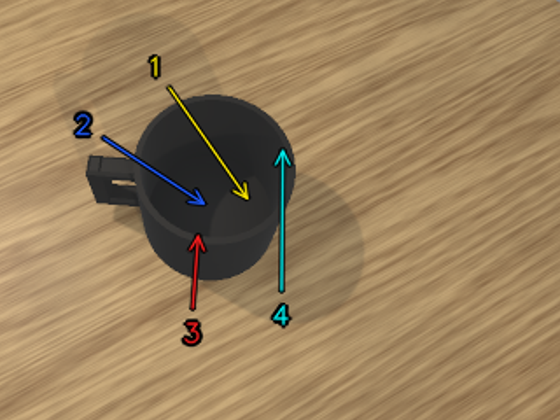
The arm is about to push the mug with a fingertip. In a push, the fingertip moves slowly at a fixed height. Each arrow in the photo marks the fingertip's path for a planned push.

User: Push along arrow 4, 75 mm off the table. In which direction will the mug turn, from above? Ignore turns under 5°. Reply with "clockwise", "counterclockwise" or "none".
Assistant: counterclockwise
